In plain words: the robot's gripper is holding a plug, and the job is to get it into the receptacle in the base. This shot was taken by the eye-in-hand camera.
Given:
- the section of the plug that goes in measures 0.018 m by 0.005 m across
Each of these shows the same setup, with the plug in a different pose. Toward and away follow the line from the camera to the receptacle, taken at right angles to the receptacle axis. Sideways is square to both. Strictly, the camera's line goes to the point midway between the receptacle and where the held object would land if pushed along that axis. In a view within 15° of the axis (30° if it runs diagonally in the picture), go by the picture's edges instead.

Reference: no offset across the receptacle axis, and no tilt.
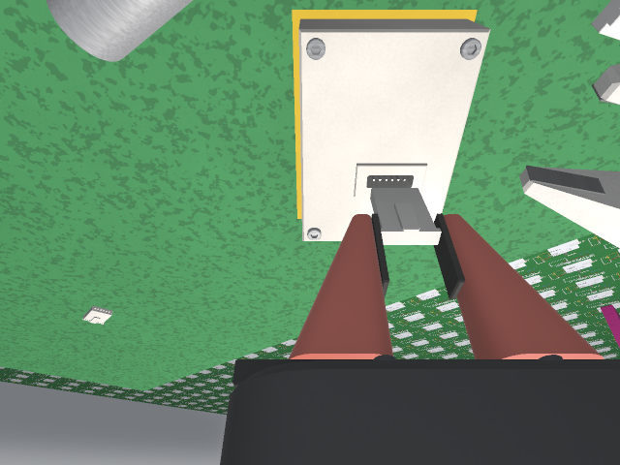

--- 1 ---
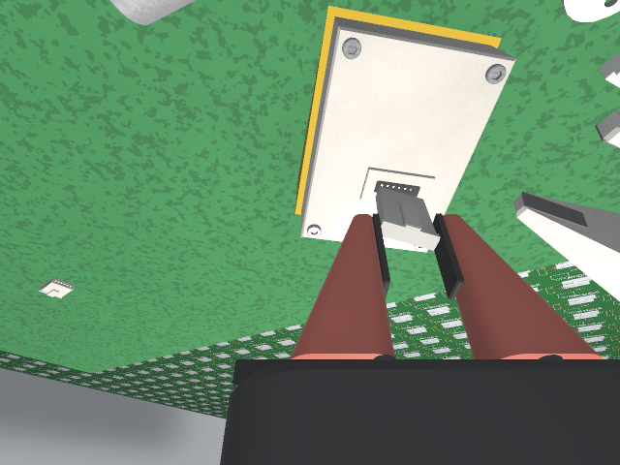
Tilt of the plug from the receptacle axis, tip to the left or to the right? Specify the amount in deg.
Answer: 2.4° right
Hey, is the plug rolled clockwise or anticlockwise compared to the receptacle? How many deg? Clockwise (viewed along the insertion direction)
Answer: 5.6° clockwise
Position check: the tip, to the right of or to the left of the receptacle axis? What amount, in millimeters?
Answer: 0 mm

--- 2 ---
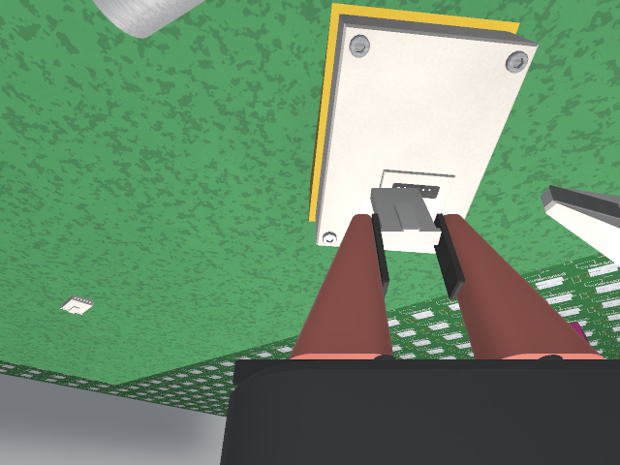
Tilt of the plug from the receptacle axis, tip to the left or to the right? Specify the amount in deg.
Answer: 0.0°
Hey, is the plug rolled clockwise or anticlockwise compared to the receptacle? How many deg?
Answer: 5.2° anticlockwise
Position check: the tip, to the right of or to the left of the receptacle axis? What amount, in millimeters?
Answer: 8 mm left

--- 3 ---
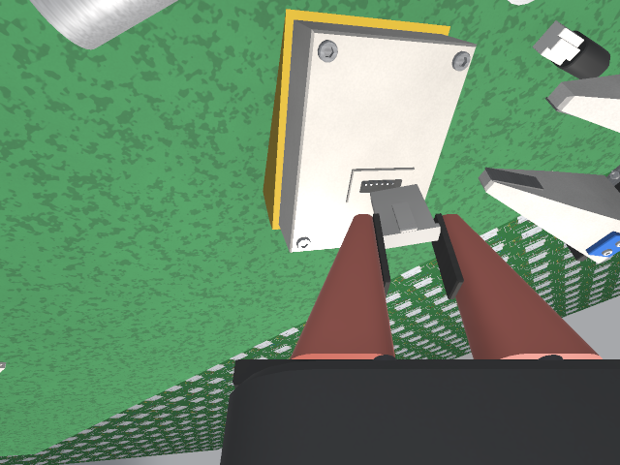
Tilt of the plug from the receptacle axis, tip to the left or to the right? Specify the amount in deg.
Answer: 12.4° right
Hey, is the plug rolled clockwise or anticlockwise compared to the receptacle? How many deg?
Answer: 18.8° anticlockwise
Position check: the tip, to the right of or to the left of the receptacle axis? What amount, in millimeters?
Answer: 2 mm right

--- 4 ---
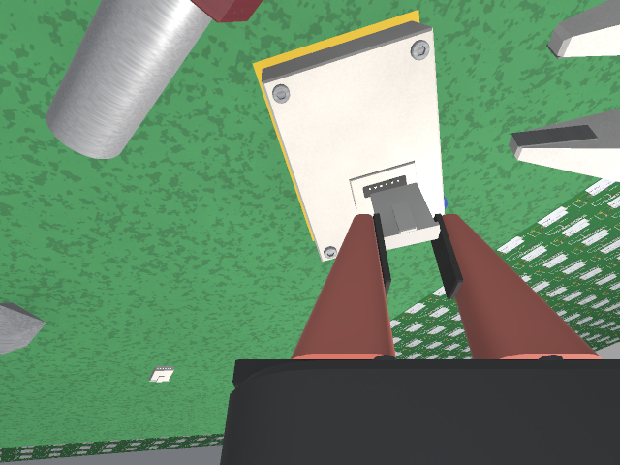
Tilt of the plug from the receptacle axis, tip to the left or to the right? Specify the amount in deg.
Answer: 5.9° right
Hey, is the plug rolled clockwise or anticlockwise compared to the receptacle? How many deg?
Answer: 1.3° anticlockwise

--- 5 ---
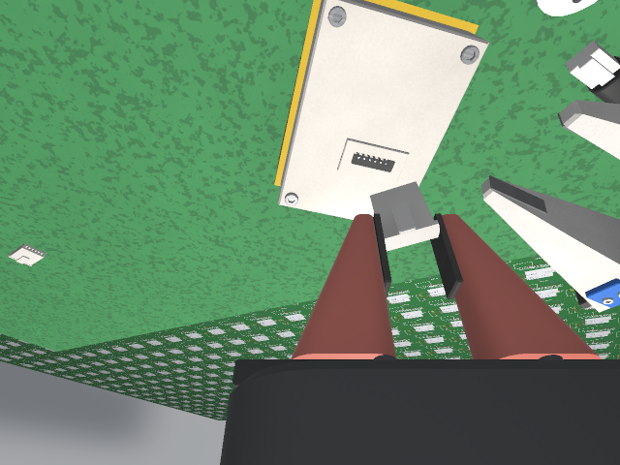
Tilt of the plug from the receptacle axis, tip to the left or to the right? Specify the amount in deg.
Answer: 0.0°
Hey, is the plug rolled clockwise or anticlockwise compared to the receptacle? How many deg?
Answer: 34.2° anticlockwise
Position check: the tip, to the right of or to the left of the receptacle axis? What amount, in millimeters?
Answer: 4 mm right

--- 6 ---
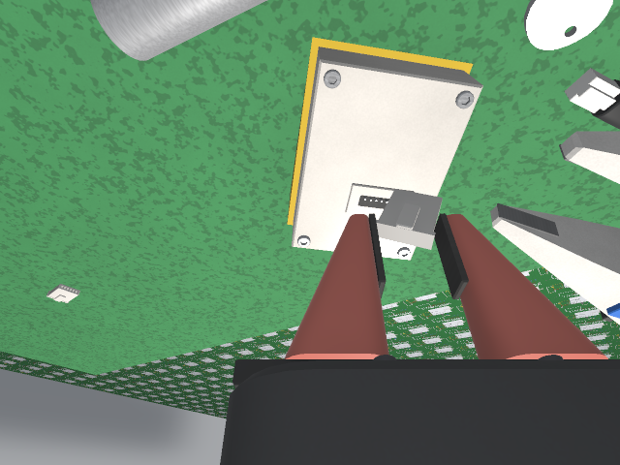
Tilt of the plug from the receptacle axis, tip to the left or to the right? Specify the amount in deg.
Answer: 19.6° right
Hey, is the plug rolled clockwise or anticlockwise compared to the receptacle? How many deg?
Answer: 8.4° anticlockwise
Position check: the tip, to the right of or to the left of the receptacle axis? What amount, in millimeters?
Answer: 15 mm right

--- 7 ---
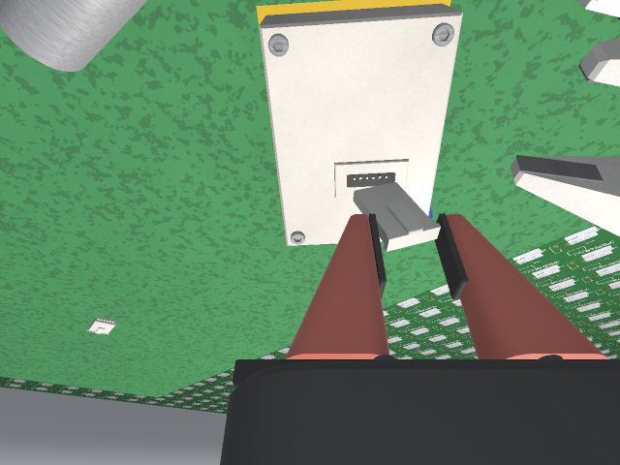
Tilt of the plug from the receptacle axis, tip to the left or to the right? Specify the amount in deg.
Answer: 17.0° left
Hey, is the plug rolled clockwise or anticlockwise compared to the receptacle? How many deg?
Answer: 3.3° clockwise
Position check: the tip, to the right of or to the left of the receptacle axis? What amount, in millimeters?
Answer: 0 mm
